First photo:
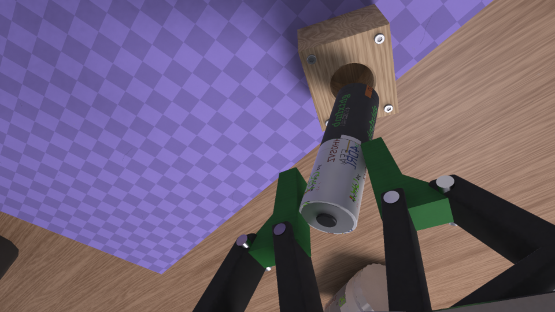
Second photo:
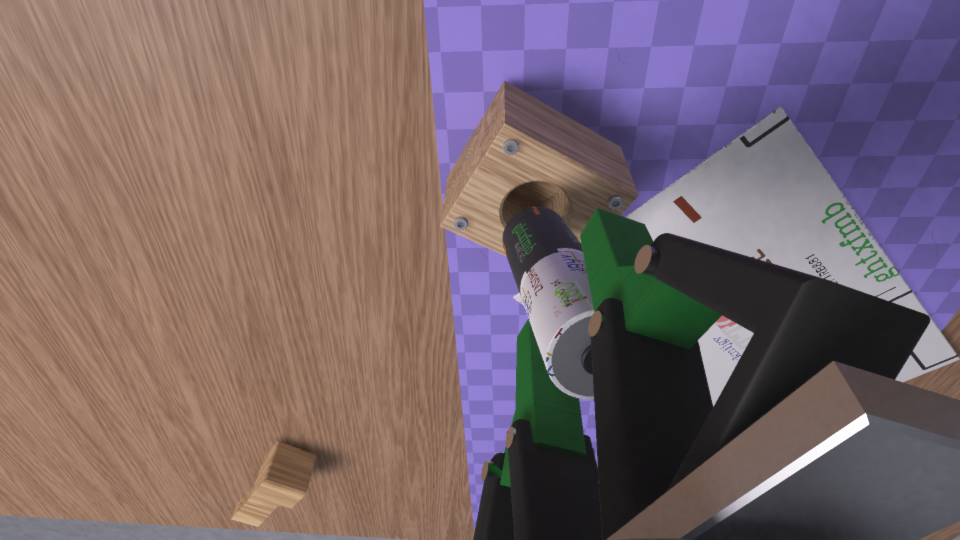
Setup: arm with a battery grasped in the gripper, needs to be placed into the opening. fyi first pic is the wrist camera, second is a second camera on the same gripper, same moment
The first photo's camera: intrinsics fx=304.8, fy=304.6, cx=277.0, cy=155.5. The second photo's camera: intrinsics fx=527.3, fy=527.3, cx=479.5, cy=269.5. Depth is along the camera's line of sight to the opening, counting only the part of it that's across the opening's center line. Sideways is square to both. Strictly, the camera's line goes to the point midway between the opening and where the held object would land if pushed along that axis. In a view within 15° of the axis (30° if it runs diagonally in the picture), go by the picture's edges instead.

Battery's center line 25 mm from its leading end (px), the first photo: (348, 134)
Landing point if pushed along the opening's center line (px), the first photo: (352, 86)
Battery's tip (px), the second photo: (534, 237)

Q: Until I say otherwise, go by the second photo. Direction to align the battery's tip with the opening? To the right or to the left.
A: Right

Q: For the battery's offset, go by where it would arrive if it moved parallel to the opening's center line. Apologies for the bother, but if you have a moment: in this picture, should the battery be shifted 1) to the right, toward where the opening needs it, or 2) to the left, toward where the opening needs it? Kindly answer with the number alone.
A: 1
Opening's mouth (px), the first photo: (352, 84)
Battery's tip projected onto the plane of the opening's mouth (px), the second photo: (532, 211)
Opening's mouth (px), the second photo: (536, 212)

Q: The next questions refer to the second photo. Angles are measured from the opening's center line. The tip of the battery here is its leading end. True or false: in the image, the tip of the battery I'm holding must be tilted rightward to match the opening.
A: True

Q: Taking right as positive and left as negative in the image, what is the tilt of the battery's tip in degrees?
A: -9°

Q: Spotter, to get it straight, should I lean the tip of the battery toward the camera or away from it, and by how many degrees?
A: Toward the camera, 16°

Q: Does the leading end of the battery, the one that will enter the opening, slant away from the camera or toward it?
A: away
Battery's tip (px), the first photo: (357, 100)
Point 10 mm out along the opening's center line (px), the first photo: (355, 93)
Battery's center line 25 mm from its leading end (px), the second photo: (551, 268)

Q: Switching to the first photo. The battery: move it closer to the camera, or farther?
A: Closer

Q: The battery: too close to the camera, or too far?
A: Too far
